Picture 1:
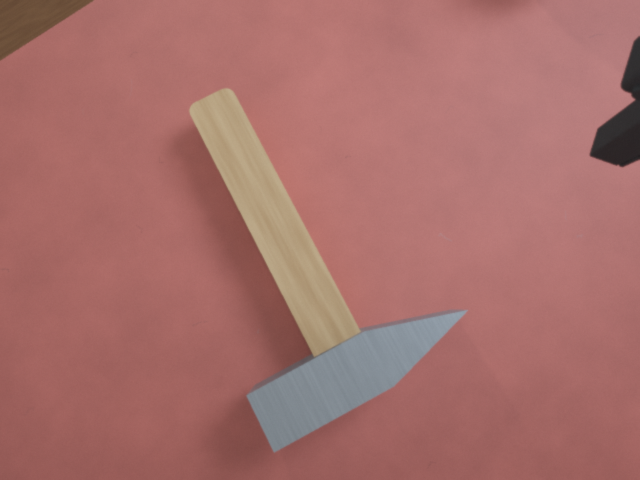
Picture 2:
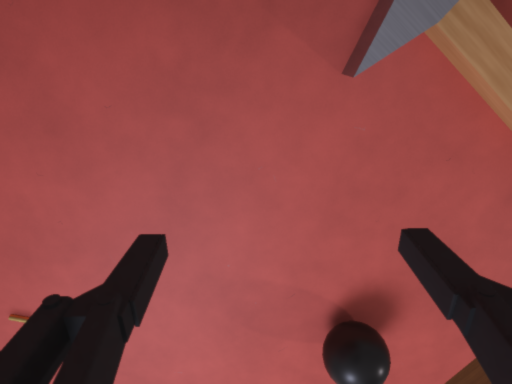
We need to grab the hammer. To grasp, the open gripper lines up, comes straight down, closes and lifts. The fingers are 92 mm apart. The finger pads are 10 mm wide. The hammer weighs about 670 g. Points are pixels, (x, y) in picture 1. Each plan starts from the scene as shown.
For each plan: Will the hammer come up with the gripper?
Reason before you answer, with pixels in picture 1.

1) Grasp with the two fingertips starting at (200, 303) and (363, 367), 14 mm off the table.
Way in: a finger hits the hammer at (371, 362).
Answer: No.

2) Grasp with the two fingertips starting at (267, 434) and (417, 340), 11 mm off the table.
Way in: a finger hits the hammer at (429, 349).
Answer: No.
